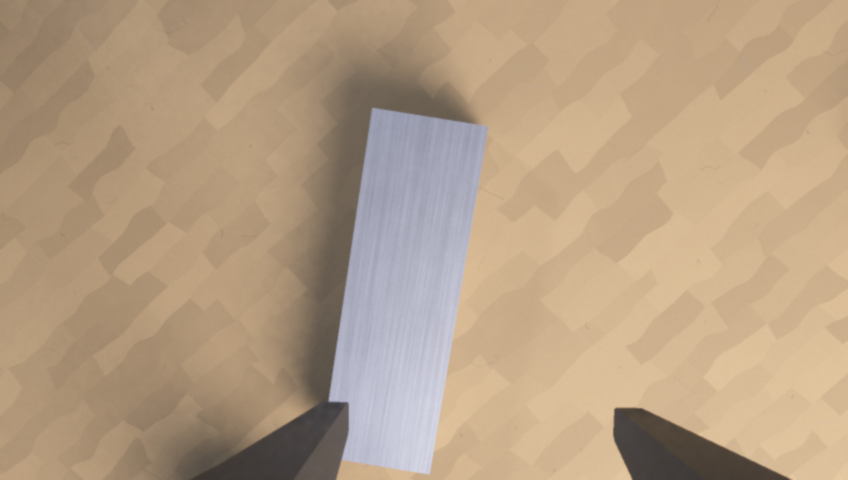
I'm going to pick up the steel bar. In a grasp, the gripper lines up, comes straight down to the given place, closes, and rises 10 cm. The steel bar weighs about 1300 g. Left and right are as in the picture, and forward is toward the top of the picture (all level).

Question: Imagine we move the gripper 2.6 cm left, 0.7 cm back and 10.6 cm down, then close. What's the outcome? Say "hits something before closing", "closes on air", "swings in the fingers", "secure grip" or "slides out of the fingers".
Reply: swings in the fingers
